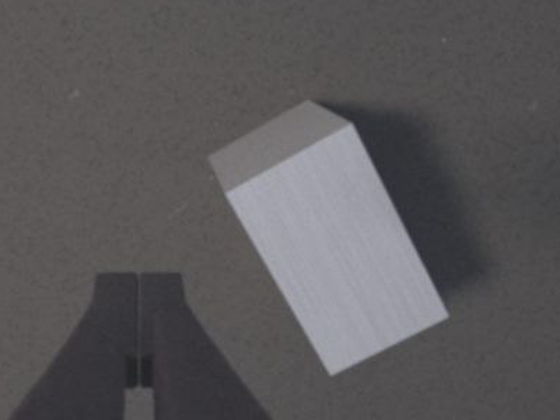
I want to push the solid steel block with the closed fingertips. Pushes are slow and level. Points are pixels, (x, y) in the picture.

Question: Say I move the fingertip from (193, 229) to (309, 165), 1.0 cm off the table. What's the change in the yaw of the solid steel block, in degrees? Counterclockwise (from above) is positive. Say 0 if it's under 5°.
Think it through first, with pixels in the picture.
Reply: In the picture, it goes mostly right.
The center of mass is at (318, 230). Projected to the push's height, it's at (305, 214).
The push's line passes above the center of mass.
Pushing right, above the center of mass, turns it clockwise.
Answer: -49
